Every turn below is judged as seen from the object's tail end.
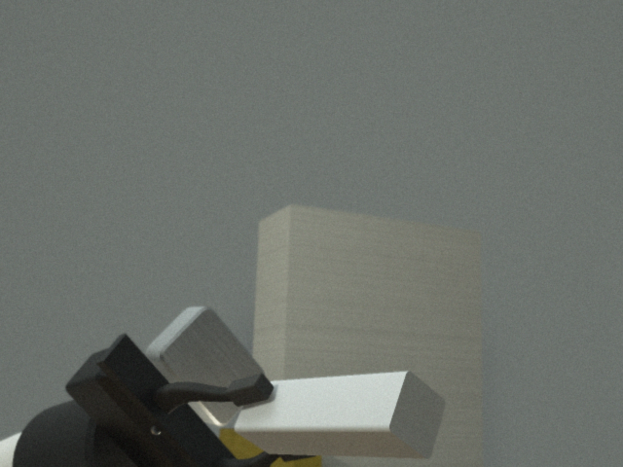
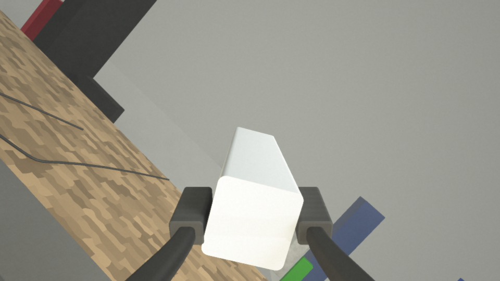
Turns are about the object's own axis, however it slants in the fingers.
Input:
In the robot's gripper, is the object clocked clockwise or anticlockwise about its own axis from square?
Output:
clockwise

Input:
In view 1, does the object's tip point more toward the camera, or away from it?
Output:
toward
